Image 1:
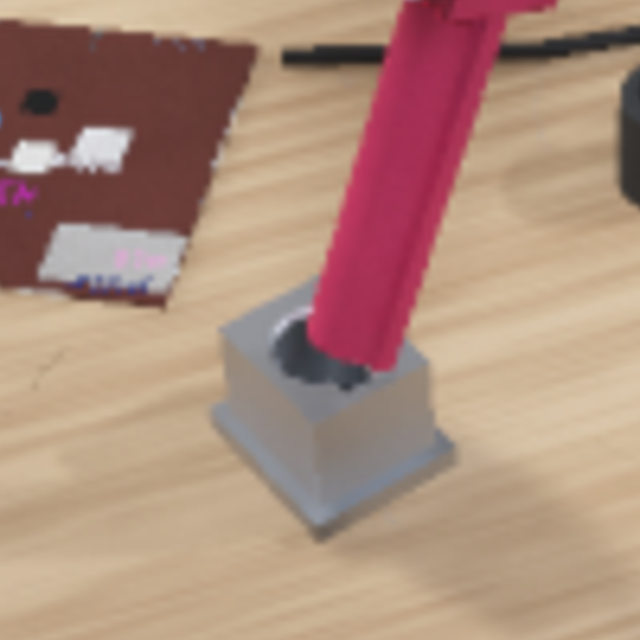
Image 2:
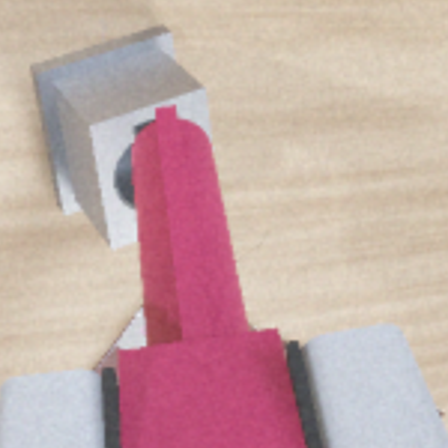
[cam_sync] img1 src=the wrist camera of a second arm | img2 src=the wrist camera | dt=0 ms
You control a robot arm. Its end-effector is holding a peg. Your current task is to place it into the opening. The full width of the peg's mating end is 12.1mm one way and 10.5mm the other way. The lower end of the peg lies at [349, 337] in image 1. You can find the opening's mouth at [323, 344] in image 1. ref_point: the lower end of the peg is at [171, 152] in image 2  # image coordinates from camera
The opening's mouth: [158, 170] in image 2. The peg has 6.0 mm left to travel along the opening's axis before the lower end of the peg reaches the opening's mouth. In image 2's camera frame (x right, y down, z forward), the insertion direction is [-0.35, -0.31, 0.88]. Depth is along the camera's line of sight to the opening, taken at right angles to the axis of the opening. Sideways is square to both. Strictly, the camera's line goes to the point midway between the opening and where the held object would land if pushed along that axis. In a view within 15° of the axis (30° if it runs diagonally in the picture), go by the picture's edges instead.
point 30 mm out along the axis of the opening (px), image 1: [306, 152]
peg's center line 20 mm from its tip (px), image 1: [394, 193]
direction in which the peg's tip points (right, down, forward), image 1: [-0.27, 0.77, 0.58]
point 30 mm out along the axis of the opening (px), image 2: [263, 286]
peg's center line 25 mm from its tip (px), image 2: [187, 264]
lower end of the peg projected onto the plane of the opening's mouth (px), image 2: [153, 132]
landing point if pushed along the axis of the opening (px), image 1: [352, 373]
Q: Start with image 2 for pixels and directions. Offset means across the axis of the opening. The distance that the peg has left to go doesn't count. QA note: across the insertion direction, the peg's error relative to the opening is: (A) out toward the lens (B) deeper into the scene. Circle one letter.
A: A
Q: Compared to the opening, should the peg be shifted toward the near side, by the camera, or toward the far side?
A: Toward the far side, 5.2 mm.
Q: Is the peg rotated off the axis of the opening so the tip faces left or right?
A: right
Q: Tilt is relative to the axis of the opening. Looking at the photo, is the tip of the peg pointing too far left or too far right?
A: It's pointing too far right.
